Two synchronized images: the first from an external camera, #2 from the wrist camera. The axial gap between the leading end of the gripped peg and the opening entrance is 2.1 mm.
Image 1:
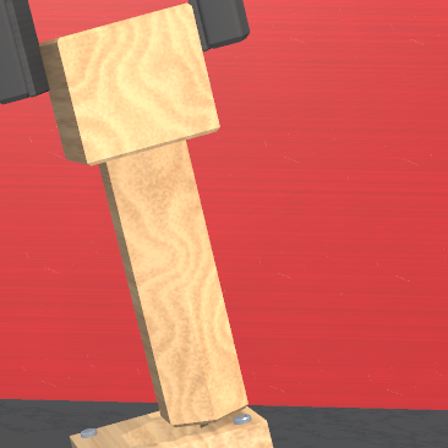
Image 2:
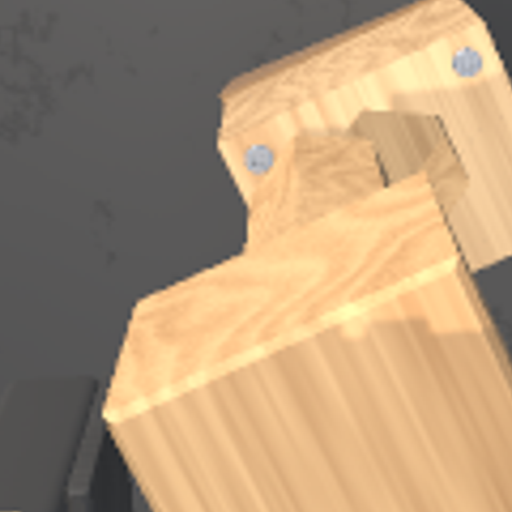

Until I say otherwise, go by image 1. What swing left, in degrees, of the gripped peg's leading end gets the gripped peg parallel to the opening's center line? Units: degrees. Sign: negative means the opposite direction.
-0.3
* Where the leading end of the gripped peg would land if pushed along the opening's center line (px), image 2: (326, 197)
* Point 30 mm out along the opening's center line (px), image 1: (140, 334)
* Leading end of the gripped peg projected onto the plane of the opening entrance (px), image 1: (206, 420)
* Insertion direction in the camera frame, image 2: [-0.03, -0.23, 0.97]
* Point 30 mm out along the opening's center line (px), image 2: (409, 222)
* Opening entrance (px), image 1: (164, 430)
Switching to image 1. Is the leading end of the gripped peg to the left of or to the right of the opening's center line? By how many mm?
Right, 12.7 mm
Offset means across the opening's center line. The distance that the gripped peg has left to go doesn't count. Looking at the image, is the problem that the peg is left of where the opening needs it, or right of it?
It's right of it.
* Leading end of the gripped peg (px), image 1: (204, 413)
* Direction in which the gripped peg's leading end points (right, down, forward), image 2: [-0.03, -0.23, 0.97]
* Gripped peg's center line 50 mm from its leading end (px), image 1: (165, 251)
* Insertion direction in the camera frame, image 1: [0.26, 0.95, 0.15]
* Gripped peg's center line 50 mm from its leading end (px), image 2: (336, 288)
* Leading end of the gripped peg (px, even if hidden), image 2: (326, 199)
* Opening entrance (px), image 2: (394, 177)
